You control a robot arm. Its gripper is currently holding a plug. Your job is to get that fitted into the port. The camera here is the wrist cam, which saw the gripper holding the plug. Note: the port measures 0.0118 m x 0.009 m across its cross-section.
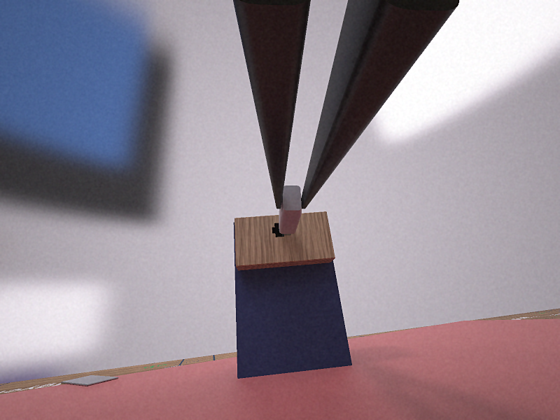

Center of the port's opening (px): [279, 229]
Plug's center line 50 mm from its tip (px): [291, 202]
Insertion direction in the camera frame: [-0.04, 0.39, 0.92]
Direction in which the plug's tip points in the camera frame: [-0.02, 0.36, 0.93]
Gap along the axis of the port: 3.0 mm
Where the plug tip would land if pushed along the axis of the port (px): [285, 229]
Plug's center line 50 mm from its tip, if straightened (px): [291, 200]
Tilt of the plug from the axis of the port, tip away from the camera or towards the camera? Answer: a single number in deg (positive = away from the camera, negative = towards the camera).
+1.7
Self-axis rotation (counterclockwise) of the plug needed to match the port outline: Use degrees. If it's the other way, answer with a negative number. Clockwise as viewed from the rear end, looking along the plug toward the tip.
+4.7
